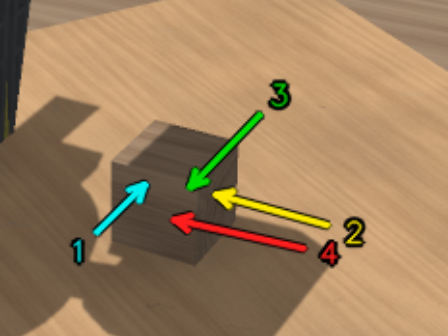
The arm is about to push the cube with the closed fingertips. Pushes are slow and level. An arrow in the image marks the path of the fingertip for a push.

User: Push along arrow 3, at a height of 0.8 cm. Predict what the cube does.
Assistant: It slides along with almost no turn.
